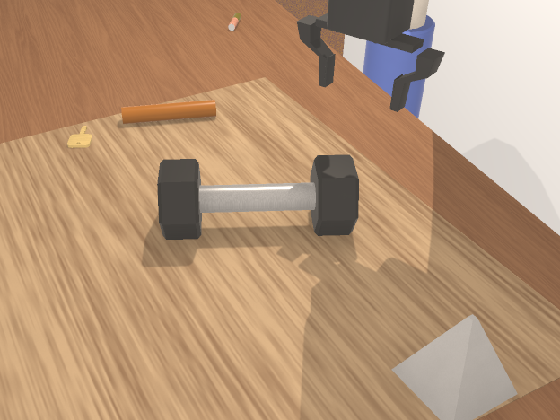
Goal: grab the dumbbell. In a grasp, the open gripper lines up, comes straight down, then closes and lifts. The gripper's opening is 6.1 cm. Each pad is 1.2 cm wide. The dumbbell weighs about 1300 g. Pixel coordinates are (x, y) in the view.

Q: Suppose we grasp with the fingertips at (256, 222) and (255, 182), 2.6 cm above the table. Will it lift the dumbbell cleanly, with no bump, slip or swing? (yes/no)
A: yes
